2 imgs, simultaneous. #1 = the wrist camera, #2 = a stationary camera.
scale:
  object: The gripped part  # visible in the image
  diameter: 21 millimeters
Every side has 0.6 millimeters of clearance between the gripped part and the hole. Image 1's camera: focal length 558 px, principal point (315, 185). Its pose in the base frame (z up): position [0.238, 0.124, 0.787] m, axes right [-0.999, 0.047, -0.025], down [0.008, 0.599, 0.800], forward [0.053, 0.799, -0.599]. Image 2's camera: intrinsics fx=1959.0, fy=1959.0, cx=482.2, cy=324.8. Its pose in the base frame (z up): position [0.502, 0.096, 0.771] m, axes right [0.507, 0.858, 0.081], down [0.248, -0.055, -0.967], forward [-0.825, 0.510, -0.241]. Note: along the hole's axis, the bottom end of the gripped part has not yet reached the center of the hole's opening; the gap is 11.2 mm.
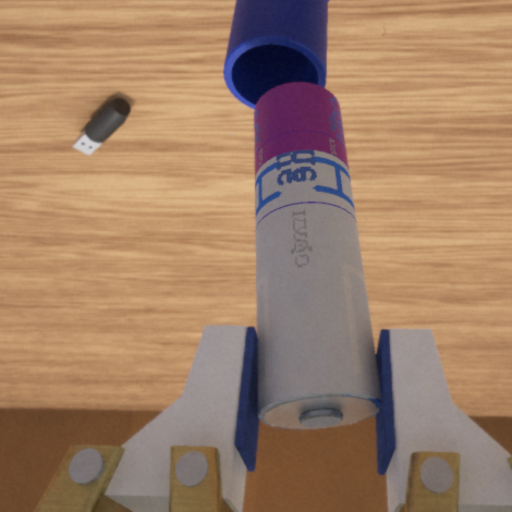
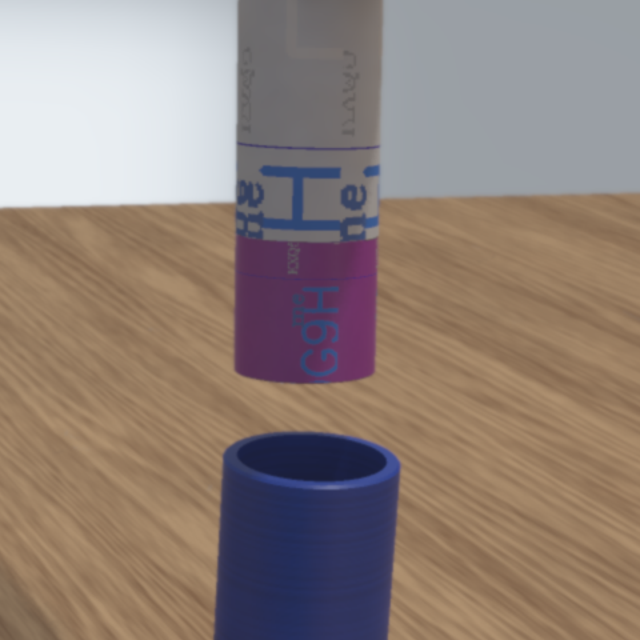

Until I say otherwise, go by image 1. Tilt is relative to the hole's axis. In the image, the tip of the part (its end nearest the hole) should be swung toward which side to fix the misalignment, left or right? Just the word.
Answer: right
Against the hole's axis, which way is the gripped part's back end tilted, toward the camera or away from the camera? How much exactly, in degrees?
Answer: Toward, 1°
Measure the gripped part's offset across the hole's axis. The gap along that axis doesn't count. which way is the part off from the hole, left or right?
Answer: right
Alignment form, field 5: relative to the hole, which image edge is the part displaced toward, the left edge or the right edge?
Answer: Right edge
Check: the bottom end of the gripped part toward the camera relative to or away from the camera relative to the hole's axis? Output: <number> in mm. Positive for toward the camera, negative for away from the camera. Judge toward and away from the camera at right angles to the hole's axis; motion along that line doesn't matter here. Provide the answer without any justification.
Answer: 0.0
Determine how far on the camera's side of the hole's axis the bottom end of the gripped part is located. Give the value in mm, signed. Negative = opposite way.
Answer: 0.0
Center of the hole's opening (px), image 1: (274, 79)
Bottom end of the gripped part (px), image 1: (297, 113)
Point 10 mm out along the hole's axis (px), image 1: (272, 107)
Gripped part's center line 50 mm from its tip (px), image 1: (312, 303)
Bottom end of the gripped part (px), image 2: (304, 372)
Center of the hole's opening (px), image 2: (312, 457)
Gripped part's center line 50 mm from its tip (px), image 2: (310, 32)
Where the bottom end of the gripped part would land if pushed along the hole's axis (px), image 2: (300, 444)
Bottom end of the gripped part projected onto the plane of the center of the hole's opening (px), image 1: (299, 81)
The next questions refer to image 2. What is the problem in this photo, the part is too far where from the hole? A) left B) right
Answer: A
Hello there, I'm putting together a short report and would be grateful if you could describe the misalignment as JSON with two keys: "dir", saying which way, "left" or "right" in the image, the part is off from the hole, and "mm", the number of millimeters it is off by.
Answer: {"dir": "left", "mm": 1.9}
